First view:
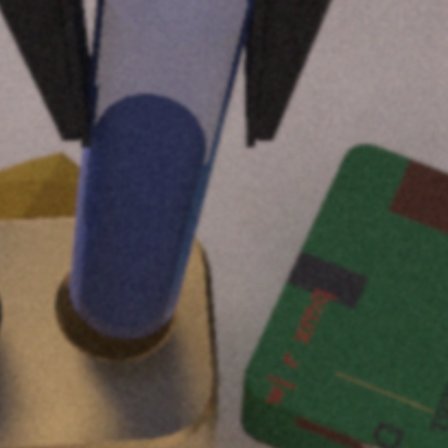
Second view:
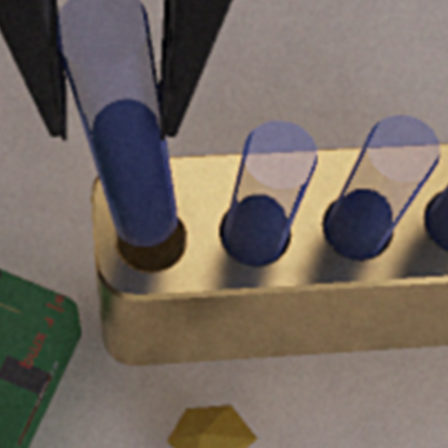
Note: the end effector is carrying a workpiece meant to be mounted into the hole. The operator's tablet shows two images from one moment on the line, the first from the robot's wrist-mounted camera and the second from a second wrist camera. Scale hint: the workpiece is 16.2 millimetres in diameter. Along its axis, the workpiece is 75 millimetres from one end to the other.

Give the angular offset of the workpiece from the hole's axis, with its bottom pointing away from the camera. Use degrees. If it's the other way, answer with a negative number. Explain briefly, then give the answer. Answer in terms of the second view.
If it were straight, the workpiece would be seen about 25° from end-on
It's seen about 26° from end-on
Its top leans 26 - 25 = 1° away from the camera, so its bottom points toward the camera
=> -1
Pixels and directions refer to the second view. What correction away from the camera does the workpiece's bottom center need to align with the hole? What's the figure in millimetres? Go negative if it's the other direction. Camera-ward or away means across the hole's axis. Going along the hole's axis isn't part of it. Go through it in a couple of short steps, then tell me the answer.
The second view: bottom at x=145, y=217, hole at x=150, y=238
The first view: bottom at x=124, y=290, hole at x=117, y=305
Let g be the gap along the axis, d the offset away from the second view's camera, and s the offset to the right in the second view
s ≈ -1.5 mm
In the second view it looks 4.9 mm out along the axis: 0.4 g + 0.92 d + 0.01 s = 4.9
In the first view it looks 2.1 mm out along the axis: 0.43 g - 0.89 d + 0.15 s = 2.1
Solving: g = 8.7 mm, d = 1.6 mm
=> -1.6
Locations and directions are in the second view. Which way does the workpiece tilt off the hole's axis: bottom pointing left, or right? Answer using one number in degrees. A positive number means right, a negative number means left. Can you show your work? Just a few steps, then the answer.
Bottom at x=145, y=217
50 mm back along its center line: x=120, y=107
If it were straight, that would be at x=150, y=110
The difference has a component of 30.3 px left
At about 5.11 px/mm, that's 30.3 / 5.11 = 5.9 mm
Its top leans asin(5.9 / 50) = 7° that way, so its bottom points right
=> 7
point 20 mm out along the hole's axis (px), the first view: x=110, y=244
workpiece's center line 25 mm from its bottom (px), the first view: x=138, y=210
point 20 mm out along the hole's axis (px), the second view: x=152, y=204
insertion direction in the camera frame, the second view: [-0.05, 0.28, 0.96]
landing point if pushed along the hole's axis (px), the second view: x=145, y=232
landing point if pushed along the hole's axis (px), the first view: x=126, y=315
